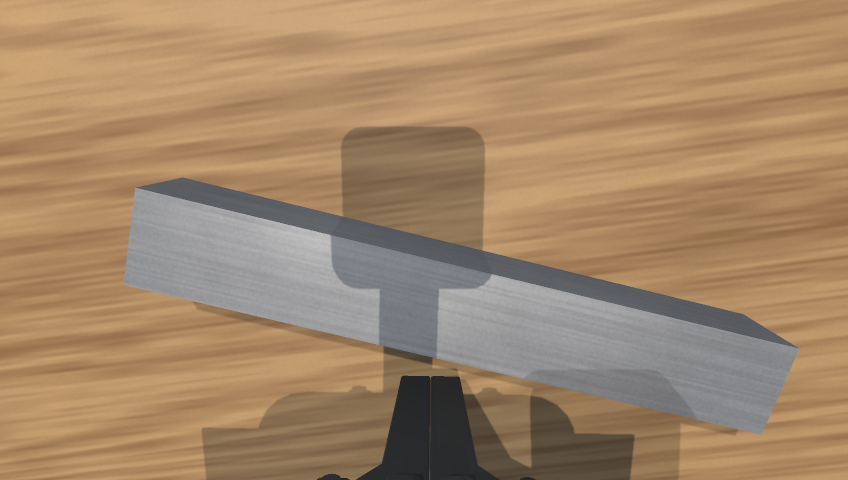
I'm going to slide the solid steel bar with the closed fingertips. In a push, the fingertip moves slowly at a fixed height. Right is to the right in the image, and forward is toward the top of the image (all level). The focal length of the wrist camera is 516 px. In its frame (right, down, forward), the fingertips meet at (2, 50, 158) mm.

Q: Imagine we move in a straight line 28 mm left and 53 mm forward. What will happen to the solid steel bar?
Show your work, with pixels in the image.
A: The push goes from (430, 402) to (332, 233).
In the image, it goes mostly up.
The center of mass is at (459, 300). Projected to the push's height, it's at (459, 295).
The push's line passes left of the center of mass.
Pushing up, left of the center of mass, turns it clockwise.
Answer: It slides, and turns clockwise by about 20° (seen from above).

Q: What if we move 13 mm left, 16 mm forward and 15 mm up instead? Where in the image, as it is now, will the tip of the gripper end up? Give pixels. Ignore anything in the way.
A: (383, 377)

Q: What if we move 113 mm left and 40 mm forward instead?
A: (42, 275)
